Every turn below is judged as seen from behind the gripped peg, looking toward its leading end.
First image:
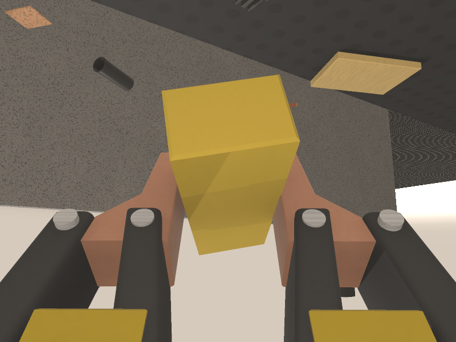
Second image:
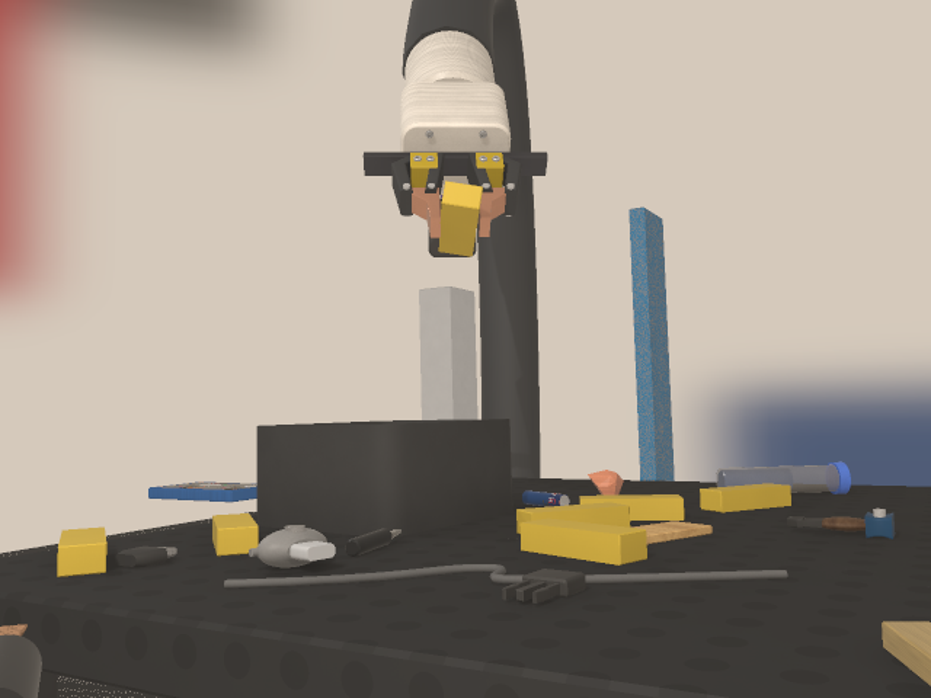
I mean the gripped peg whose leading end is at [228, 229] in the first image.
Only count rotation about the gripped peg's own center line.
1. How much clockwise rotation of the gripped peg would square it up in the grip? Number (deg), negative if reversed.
+10
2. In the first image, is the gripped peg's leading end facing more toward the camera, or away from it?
away
